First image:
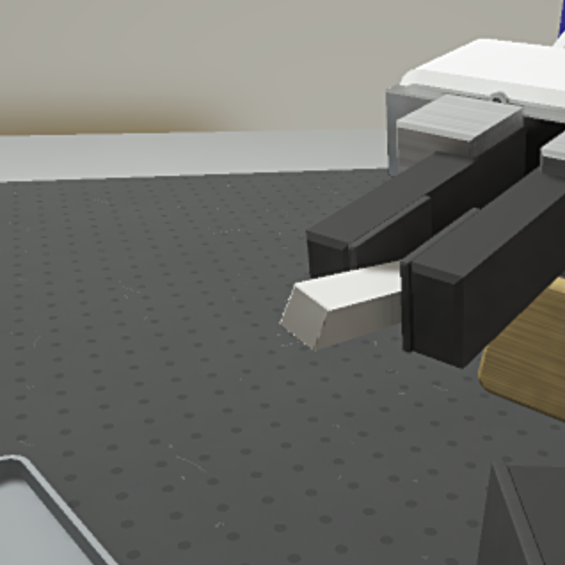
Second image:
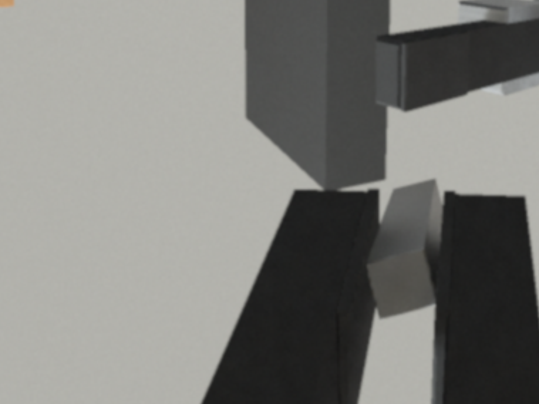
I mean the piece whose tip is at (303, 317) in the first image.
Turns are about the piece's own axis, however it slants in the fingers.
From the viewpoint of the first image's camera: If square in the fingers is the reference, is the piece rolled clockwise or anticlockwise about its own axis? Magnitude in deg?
16° clockwise
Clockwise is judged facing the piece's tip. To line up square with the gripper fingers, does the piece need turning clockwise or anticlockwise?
Anticlockwise
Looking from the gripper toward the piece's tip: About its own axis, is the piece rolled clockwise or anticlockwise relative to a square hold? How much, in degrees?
16° anticlockwise
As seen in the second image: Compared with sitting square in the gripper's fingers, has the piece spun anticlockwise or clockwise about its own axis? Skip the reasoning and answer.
Anticlockwise
